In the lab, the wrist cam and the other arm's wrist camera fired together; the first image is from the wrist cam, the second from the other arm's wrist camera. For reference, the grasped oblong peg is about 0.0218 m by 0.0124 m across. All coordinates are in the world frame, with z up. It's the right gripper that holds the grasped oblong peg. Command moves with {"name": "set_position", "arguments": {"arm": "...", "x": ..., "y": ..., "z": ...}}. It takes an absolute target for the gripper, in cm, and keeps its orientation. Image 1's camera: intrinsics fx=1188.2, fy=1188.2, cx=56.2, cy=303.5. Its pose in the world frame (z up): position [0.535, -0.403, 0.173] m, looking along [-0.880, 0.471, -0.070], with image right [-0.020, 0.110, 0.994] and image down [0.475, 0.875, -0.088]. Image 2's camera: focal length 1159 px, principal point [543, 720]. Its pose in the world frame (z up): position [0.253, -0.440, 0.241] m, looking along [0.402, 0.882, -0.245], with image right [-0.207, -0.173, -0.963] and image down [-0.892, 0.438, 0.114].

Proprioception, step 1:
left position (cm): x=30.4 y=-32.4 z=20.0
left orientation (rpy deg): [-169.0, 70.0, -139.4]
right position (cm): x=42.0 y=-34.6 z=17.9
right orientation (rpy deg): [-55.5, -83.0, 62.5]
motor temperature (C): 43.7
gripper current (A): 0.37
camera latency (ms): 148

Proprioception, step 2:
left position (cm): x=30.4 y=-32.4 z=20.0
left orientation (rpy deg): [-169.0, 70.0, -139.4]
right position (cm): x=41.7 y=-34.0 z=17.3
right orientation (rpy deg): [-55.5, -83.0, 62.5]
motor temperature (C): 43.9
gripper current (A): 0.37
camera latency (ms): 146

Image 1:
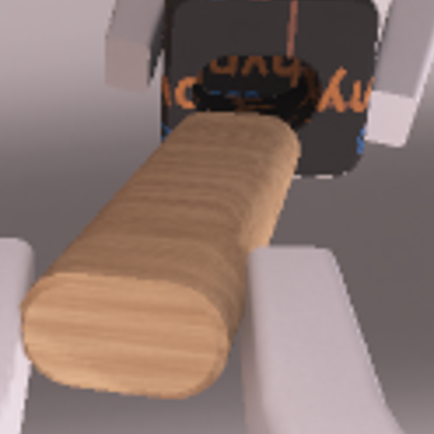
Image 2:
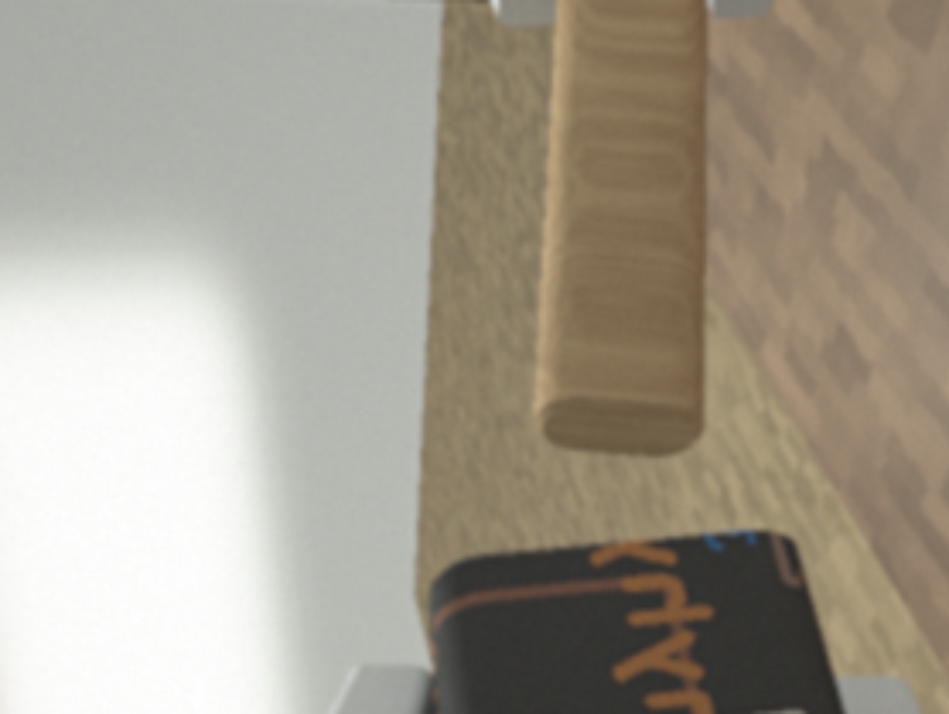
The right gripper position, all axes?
x=41.7 y=-34.0 z=17.3
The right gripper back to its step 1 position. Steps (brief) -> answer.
Now at x=41.7 y=-34.0 z=17.3
Move by x=0.3 y=-0.6 z=0.6
x: 41.7 + 0.3 = 42.0
y: -34.0 - 0.6 = -34.6
z: 17.3 + 0.6 = 17.9
=> {"name": "set_position", "arguments": {"arm": "right", "x": 42.0, "y": -34.6, "z": 17.9}}
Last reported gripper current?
0.37 A
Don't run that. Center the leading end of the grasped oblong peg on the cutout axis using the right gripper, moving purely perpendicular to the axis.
{"name": "set_position", "arguments": {"arm": "right", "x": 41.7, "y": -33.9, "z": 17.8}}
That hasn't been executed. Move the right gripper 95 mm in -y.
{"name": "set_position", "arguments": {"arm": "right", "x": 41.7, "y": -43.5, "z": 17.3}}
